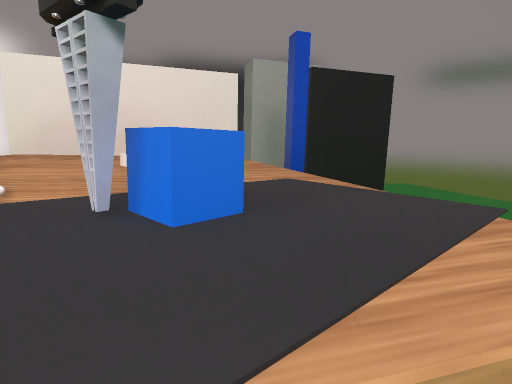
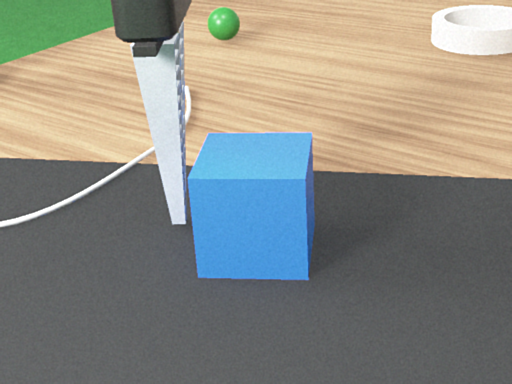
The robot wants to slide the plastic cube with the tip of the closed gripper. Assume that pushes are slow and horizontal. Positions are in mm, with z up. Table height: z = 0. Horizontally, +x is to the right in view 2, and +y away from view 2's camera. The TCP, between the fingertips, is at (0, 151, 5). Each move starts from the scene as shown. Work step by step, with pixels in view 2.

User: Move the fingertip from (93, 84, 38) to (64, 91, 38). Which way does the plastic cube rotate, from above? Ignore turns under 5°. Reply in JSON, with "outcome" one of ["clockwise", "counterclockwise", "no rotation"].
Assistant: Center of mass: (256, 203)
Path: (337, 219) to (282, 215)
Looking along the push, its line passes 23 mm left of the center of mass.
Pushing on the left turns it clockwise.
Answer: {"outcome": "clockwise"}

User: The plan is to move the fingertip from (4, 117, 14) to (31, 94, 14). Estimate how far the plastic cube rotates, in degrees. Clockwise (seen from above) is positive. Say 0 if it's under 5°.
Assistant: Center of mass: (256, 203)
Path: (179, 235) to (224, 253)
Looking along the push, its line passes 31 mm right of the center of mass.
Pushing on the right turns it counterclockwise.
Answer: -27

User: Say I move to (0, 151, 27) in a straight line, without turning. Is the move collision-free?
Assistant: Path of the gripper's tip: (179, 221) to (176, 189)
Height above the table: 5 mm to 27 mm
Nothing is in the way.
Answer: Yes

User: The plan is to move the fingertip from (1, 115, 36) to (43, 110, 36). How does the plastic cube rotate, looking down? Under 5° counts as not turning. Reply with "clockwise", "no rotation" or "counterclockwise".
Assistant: Center of mass: (256, 203)
Path: (170, 203) to (244, 203)
Looking along the push, its line passes 10 mm right of the center of mass.
Pushing on the right turns it counterclockwise.
Answer: counterclockwise

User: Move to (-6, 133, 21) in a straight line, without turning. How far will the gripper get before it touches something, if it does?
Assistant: Path of the gripper's tip: (179, 221) to (164, 211)
Height above the table: 5 mm to 21 mm
Nothing is in the way.
Answer: All the way

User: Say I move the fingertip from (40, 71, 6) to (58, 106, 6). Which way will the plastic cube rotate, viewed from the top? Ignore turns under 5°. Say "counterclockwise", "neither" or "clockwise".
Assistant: Center of mass: (256, 203)
Path: (241, 288) to (273, 253)
Looking along the push, its line passes 14 mm right of the center of mass.
Pushing on the right turns it counterclockwise.
Answer: counterclockwise

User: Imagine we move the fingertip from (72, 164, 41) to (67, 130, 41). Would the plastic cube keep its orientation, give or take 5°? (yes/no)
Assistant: Center of mass: (256, 203)
Path: (291, 153) to (286, 178)
Looking along the push, its line passes 17 mm left of the center of mass.
Pushing on the left turns it clockwise.
Answer: no

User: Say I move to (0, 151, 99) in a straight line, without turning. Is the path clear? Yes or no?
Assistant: Path of the gripper's tip: (179, 221) to (163, 75)
Height above the table: 5 mm to 99 mm
Nothing is in the way.
Answer: Yes
